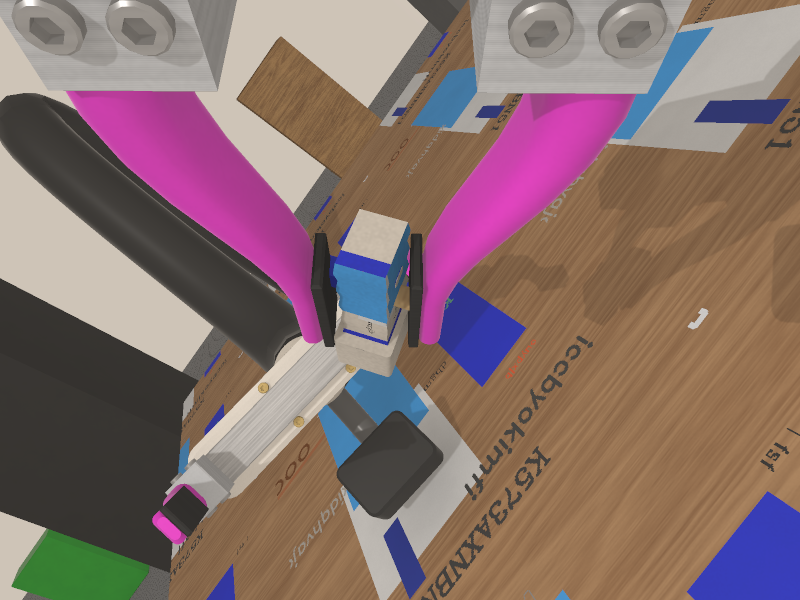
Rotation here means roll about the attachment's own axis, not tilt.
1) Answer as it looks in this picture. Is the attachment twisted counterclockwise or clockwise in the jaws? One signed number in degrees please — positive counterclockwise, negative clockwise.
-18.4
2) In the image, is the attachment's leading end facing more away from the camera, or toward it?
away
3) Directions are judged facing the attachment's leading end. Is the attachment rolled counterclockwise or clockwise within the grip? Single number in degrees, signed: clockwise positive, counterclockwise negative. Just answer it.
-18.4
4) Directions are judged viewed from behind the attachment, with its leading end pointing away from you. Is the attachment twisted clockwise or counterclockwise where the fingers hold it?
clockwise
